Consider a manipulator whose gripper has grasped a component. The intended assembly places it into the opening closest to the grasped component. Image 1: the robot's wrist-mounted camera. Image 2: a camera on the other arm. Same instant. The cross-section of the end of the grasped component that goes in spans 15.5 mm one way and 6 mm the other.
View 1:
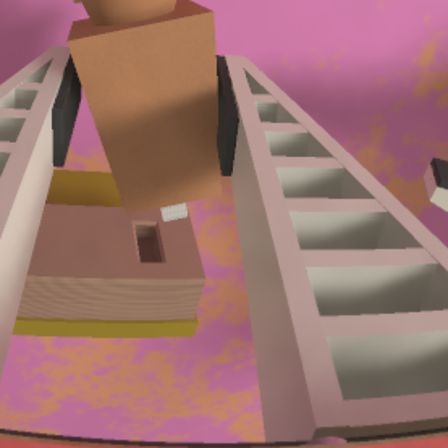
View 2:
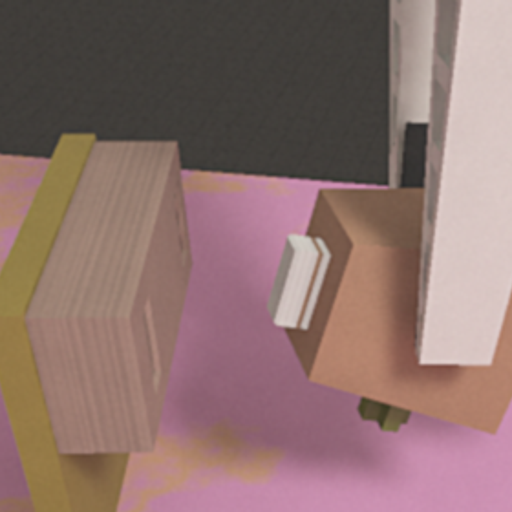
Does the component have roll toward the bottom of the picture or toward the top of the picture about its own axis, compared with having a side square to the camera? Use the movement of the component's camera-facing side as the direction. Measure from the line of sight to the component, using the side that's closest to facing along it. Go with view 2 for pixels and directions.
Down
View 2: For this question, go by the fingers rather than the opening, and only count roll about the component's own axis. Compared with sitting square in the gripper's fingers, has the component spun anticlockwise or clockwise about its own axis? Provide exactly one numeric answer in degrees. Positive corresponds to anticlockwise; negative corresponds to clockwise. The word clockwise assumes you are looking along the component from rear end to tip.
6
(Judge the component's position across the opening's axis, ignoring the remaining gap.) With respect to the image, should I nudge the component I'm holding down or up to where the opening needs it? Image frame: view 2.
down
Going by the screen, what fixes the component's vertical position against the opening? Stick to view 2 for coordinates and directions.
Bring it lower
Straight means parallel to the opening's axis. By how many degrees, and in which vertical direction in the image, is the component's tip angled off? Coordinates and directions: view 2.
8° up
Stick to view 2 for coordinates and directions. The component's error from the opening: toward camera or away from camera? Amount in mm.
Toward camera, 7.7 mm.
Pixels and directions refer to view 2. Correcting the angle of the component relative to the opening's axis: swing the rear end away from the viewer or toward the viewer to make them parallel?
Toward
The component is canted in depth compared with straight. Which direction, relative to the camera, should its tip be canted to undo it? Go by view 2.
Away from the camera
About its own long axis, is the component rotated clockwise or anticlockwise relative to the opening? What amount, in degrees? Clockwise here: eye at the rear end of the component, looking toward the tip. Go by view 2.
2° clockwise
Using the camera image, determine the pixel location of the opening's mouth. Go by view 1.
[148, 241]
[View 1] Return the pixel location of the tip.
[172, 207]
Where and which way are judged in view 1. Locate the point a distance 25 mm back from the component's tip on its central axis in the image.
[153, 112]
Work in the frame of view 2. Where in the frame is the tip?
[280, 279]
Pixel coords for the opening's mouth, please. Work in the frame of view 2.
[152, 345]
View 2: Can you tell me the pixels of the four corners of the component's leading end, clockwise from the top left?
[287, 236], [295, 251], [274, 322], [266, 306]
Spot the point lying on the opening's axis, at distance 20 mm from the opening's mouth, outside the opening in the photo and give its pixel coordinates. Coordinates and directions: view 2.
[256, 344]
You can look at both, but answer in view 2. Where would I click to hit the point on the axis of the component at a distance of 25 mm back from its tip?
[401, 297]
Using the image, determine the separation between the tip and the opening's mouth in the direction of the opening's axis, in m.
0.0256
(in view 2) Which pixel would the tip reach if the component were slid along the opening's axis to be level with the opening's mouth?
[141, 281]
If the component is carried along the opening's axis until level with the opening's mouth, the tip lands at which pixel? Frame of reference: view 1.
[156, 276]
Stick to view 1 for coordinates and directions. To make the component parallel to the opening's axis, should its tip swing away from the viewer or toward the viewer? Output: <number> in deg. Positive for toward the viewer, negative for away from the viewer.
-15
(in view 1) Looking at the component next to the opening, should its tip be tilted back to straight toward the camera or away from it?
Its tip should be tilted back away from the camera.
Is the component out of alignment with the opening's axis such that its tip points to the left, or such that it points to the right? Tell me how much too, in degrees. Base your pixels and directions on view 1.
21° right
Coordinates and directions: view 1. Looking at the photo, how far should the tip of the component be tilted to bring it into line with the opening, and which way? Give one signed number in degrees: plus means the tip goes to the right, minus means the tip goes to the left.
-21°
